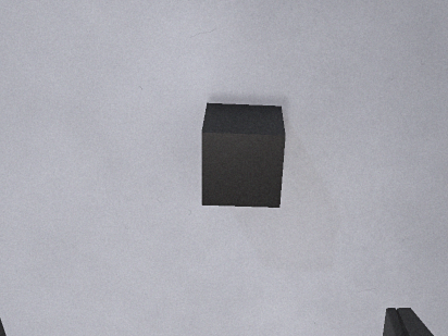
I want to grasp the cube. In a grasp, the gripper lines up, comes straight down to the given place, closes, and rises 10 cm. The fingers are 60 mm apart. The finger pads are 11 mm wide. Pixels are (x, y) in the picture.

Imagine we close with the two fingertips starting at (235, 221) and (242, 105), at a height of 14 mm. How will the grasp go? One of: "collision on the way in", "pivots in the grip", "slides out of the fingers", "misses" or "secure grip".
secure grip
